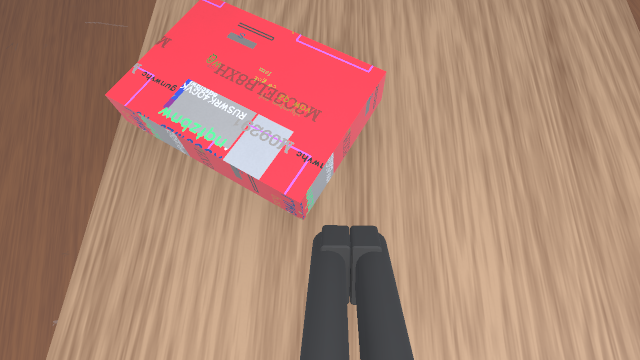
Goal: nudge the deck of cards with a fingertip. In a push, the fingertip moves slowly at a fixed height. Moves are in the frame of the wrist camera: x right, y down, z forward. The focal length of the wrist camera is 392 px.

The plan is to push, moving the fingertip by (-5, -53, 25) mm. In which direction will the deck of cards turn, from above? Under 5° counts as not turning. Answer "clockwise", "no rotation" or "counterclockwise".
counterclockwise

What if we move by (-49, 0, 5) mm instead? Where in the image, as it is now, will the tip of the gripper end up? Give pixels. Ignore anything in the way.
(209, 250)

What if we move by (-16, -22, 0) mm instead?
(301, 189)
